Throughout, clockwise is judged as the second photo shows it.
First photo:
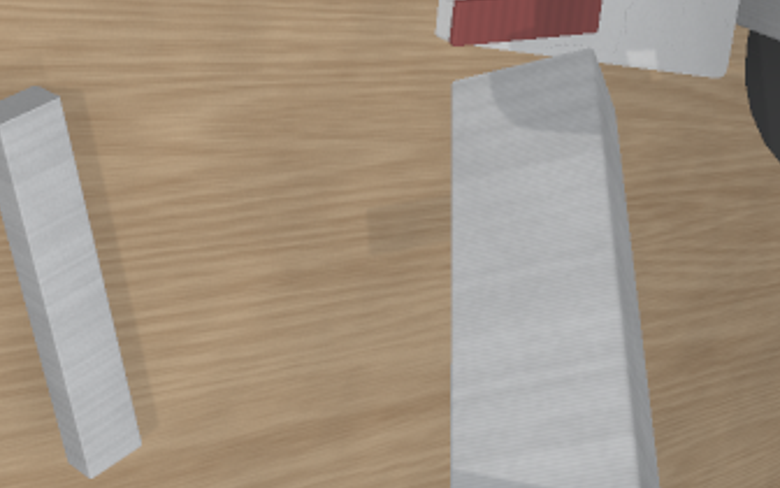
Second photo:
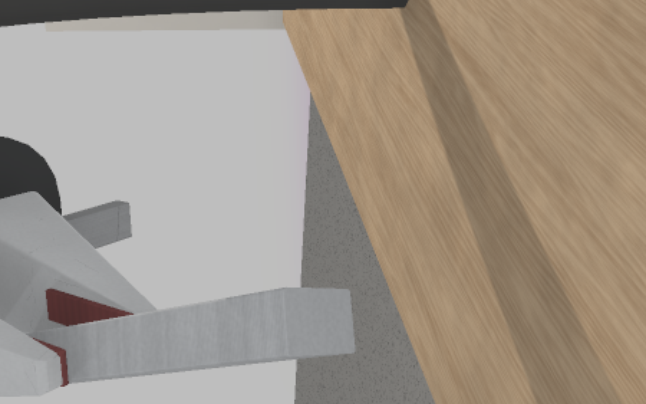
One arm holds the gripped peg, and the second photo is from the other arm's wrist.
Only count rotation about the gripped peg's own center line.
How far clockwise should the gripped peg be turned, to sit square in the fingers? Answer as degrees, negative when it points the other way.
-18.8
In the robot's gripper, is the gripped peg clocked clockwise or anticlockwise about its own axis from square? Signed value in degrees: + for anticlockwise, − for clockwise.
-18.8
